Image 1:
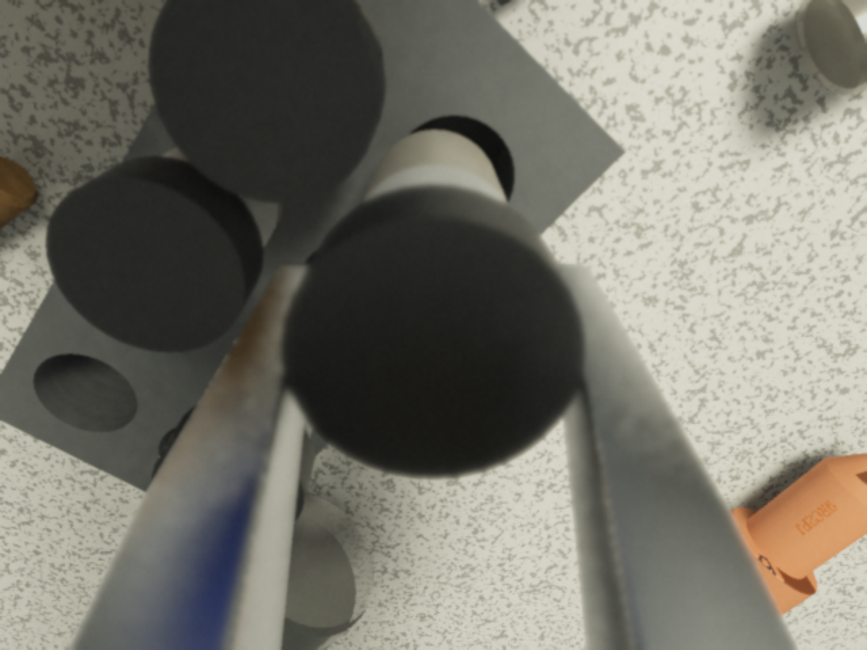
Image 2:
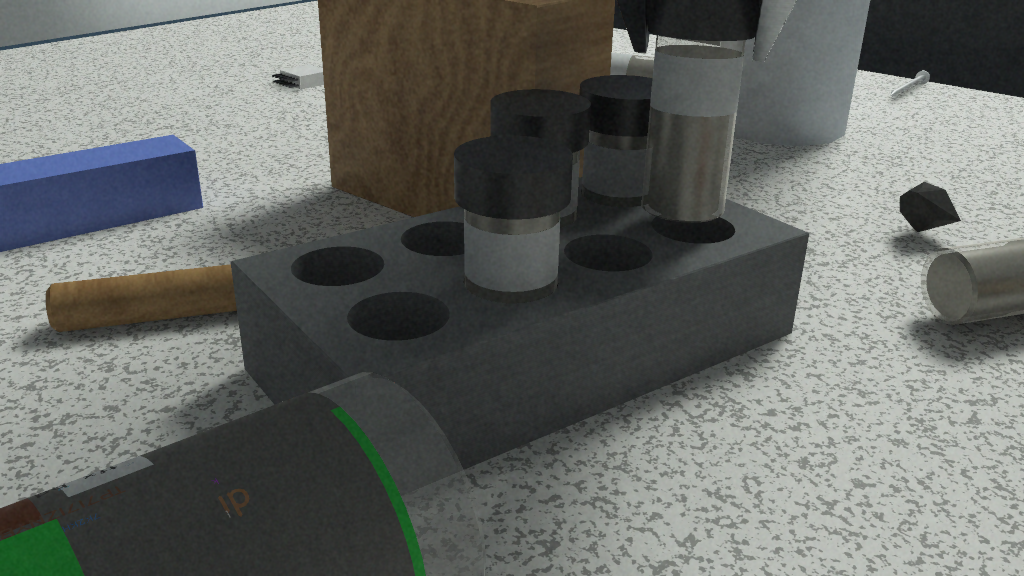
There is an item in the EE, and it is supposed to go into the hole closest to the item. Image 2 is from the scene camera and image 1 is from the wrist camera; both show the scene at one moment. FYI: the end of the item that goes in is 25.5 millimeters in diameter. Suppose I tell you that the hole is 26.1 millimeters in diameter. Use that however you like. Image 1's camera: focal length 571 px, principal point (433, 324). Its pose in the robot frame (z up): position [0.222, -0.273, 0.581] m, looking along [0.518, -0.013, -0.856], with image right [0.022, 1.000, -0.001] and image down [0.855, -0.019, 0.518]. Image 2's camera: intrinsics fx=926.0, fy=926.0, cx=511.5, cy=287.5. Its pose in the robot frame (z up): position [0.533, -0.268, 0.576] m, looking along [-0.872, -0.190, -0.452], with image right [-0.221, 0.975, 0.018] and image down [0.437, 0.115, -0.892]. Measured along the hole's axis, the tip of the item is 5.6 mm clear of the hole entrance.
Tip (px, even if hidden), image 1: (434, 194)
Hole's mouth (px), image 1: (453, 179)
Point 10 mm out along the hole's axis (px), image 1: (454, 195)
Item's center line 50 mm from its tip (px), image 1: (433, 298)
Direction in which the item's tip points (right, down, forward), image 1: [0.00, -0.46, 0.89]
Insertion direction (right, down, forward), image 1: [0.00, -0.52, 0.86]
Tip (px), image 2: (682, 210)
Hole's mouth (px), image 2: (693, 226)
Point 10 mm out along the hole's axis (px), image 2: (696, 196)
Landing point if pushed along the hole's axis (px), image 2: (680, 227)
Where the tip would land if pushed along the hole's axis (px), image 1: (434, 186)
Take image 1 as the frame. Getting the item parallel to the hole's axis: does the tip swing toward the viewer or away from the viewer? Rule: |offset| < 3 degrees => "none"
Toward
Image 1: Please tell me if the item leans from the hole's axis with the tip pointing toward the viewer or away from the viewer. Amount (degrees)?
Away, 3.7 degrees
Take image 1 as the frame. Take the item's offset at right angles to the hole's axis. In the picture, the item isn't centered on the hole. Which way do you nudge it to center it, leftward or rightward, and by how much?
Rightward, 4 mm
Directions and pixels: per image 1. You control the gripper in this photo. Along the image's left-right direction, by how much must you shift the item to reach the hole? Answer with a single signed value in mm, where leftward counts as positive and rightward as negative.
-4 mm
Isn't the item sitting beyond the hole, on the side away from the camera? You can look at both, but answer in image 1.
Yes
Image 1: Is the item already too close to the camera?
No
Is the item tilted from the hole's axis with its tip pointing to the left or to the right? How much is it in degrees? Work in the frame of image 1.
0.0 degrees
